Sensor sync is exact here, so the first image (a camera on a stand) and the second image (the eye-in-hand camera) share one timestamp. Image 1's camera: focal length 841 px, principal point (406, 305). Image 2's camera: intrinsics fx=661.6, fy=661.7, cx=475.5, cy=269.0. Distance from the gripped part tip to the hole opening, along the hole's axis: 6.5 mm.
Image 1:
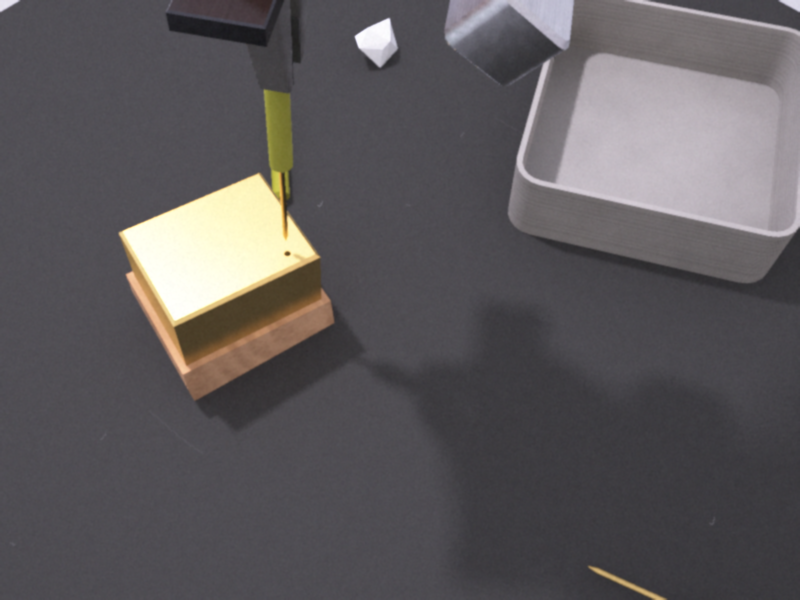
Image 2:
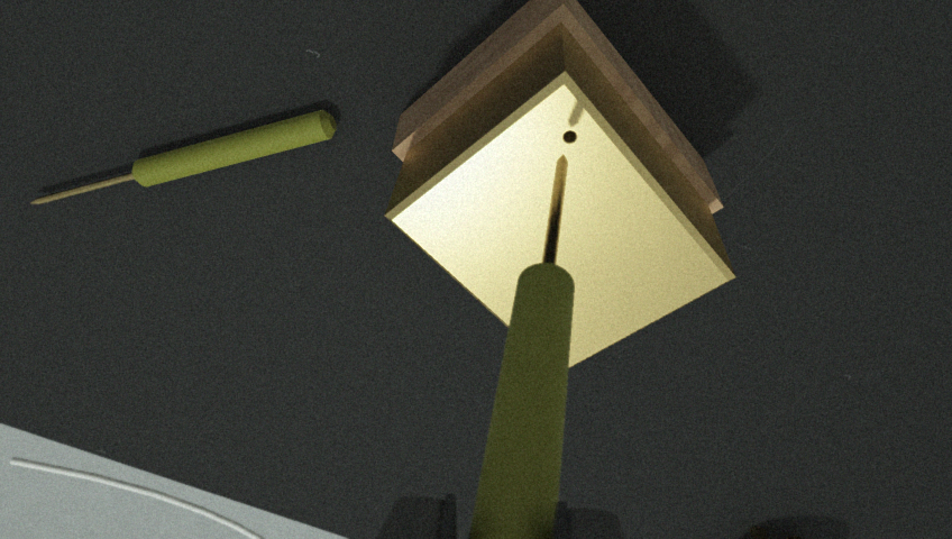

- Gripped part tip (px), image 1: (285, 240)
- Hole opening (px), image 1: (287, 253)
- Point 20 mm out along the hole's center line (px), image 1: (284, 222)
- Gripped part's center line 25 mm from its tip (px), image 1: (283, 194)
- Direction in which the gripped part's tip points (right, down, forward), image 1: [-0.07, 0.60, 0.80]
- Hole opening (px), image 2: (569, 137)
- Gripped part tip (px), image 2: (563, 154)
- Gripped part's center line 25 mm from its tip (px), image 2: (553, 227)
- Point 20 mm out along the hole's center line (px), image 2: (573, 188)
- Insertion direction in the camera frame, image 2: [0.08, -0.60, 0.80]
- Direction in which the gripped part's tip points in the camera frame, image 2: [0.17, -0.60, 0.78]
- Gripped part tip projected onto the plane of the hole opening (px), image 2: (562, 139)
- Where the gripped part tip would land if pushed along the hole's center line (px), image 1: (286, 250)
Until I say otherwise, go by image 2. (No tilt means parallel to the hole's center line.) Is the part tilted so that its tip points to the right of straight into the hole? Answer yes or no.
yes
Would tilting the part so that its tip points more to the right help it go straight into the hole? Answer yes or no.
no
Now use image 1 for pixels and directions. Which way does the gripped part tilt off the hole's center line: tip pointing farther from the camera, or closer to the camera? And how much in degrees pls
4.9° closer
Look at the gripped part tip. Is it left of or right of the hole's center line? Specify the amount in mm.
0.1 mm left
